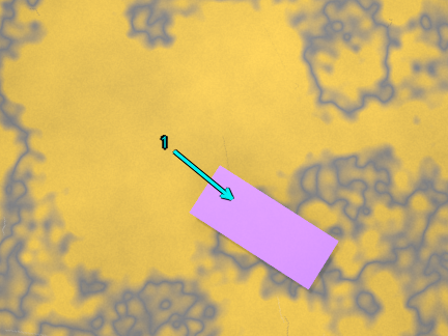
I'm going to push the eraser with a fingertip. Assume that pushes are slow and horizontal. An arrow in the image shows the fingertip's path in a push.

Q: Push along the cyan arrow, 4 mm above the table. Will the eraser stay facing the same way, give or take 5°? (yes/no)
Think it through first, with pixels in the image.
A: The push goes from (175, 152) to (231, 197).
In the image, it goes mostly right.
The center of mass is at (263, 226).
The push's line passes through the center of mass.
Pushing right, through the center of mass, slides it with almost no turn.
Answer: yes
